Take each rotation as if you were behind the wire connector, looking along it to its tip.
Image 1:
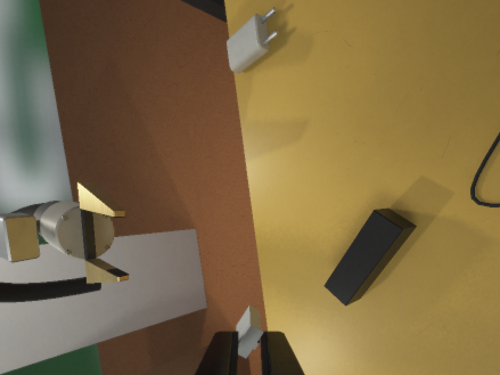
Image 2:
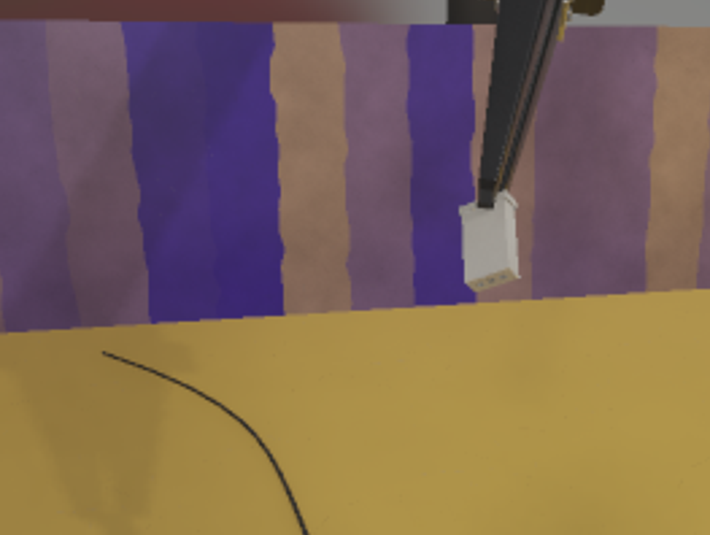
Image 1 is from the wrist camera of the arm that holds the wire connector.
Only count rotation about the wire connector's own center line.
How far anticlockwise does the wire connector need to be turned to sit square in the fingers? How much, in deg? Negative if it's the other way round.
+31
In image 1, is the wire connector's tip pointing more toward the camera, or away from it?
away
